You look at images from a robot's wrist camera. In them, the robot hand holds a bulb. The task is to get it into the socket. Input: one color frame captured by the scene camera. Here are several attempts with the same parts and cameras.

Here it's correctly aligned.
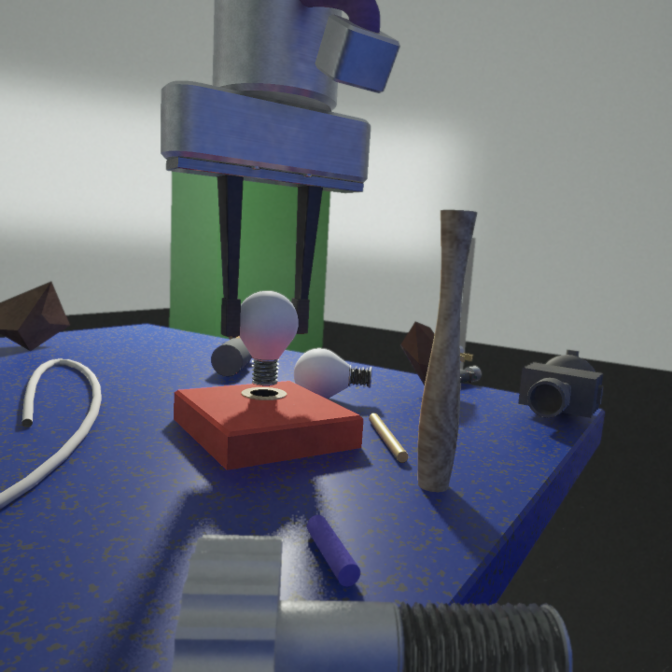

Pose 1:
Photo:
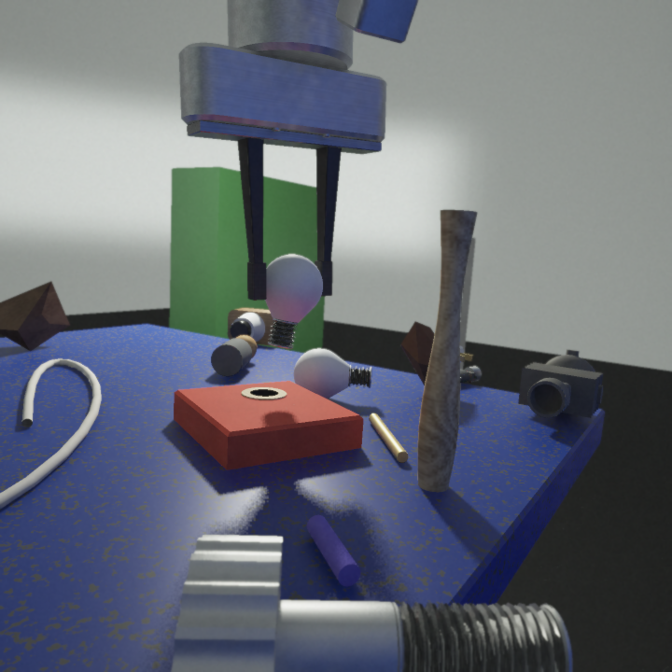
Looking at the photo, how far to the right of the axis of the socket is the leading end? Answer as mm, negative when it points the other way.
8.9

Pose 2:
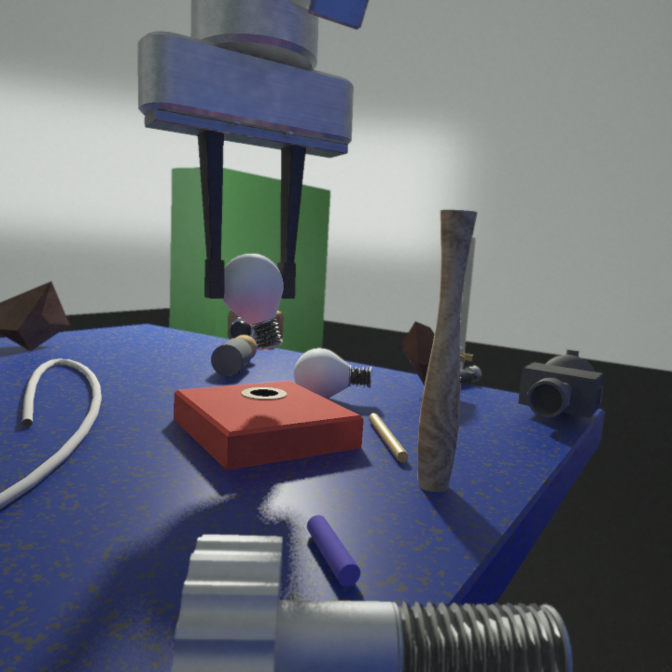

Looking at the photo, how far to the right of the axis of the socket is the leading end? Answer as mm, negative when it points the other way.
2.8
